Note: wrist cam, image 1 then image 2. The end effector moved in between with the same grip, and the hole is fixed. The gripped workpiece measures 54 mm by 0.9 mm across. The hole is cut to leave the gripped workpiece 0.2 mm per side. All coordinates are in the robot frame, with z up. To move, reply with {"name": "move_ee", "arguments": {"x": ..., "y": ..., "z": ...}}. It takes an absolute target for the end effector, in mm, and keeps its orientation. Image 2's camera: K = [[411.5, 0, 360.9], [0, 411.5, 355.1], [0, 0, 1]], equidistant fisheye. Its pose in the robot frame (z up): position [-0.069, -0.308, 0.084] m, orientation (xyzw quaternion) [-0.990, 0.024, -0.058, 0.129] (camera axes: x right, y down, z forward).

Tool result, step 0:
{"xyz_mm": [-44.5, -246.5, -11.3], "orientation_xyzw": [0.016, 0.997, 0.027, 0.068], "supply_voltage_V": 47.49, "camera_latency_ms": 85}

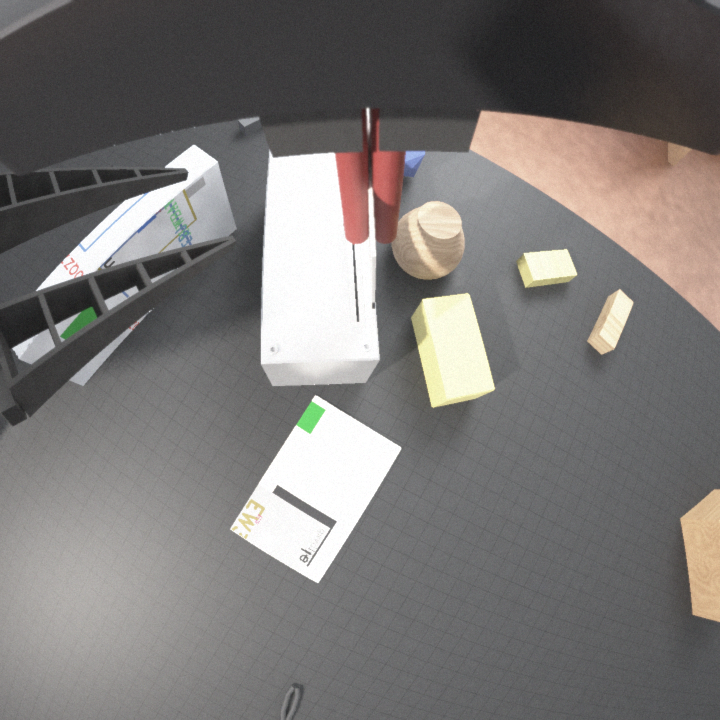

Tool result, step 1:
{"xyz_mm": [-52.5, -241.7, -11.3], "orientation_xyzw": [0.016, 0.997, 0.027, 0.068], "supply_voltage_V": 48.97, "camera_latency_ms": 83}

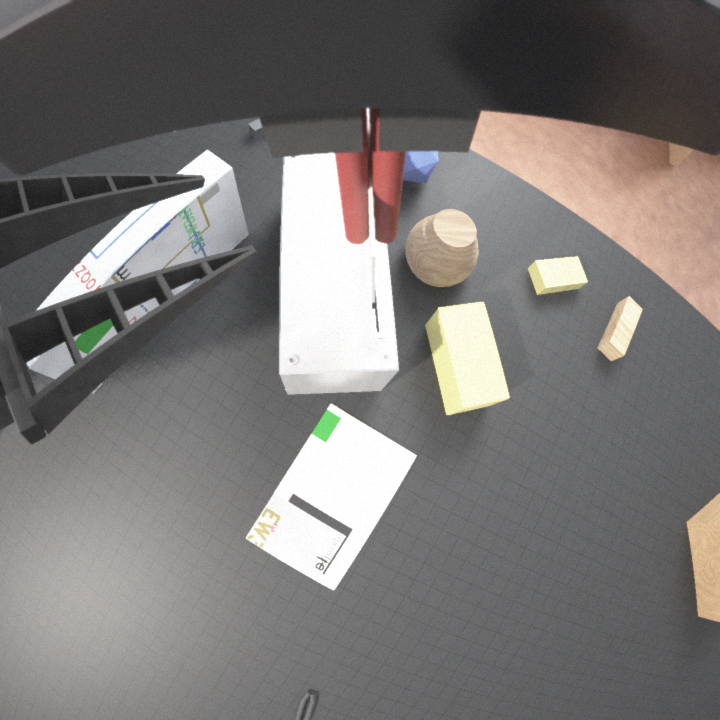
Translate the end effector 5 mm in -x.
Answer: {"name": "move_ee", "arguments": {"x": -57.5, "y": -241.7, "z": -11.3}}
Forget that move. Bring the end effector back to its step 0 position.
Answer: {"name": "move_ee", "arguments": {"x": -44.5, "y": -246.5, "z": -11.3}}
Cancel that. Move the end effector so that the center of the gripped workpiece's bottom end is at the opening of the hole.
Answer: {"name": "move_ee", "arguments": {"x": -50.1, "y": -233.9, "z": -15.5}}
